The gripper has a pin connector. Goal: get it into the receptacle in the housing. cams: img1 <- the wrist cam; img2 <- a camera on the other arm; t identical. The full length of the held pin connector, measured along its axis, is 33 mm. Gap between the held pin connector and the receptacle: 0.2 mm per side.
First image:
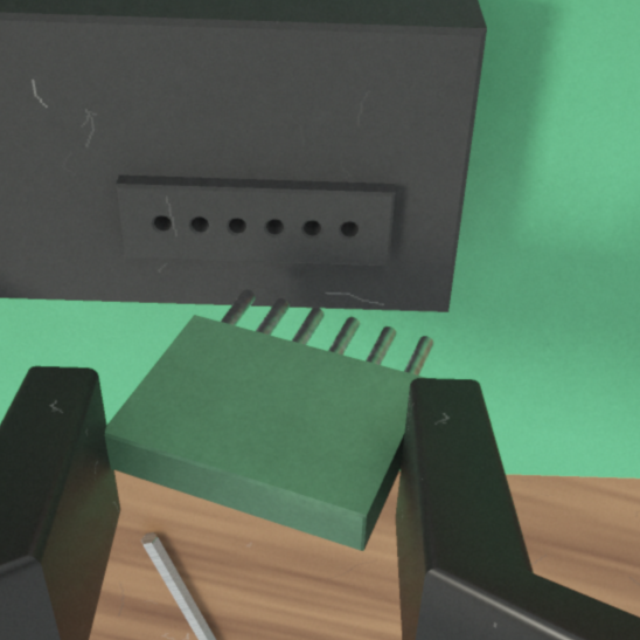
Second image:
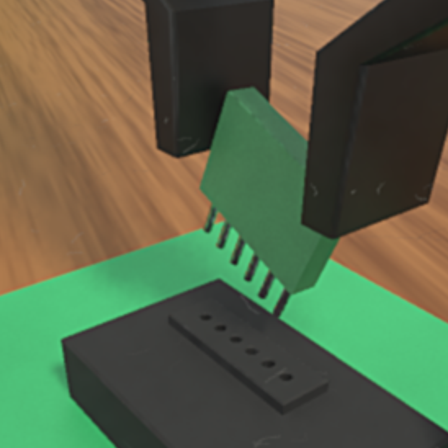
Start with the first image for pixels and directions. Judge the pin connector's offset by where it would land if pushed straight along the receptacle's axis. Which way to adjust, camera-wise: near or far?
Near.

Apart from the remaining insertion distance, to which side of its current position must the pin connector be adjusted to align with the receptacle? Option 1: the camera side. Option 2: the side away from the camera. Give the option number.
1

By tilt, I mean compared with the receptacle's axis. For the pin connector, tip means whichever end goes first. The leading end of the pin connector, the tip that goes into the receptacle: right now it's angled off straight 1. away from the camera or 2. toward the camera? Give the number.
2

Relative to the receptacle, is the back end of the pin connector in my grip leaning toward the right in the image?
No

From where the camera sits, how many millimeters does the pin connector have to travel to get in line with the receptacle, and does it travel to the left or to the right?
11.5 mm, to the left

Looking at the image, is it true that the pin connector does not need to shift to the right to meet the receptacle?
Yes
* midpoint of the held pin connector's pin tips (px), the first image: (335, 318)
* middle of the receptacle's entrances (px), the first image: (256, 227)
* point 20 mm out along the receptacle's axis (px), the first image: (244, 314)
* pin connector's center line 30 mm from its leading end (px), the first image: (239, 475)
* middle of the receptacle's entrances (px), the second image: (243, 344)
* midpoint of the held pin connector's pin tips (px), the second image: (240, 270)
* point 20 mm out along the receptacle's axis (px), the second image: (246, 256)
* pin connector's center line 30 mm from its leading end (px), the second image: (288, 152)
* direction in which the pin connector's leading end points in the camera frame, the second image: [-0.26, 0.61, 0.75]
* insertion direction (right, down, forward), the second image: [-0.01, 0.81, 0.59]
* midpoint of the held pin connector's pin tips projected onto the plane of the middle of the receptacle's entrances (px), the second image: (239, 307)
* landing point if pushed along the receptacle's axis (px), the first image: (335, 278)

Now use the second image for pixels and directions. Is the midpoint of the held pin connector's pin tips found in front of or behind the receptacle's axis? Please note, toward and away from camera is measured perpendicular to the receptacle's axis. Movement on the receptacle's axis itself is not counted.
behind

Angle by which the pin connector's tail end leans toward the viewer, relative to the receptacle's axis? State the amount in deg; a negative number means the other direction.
+14

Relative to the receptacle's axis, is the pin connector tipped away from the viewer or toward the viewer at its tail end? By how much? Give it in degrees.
toward, 14°
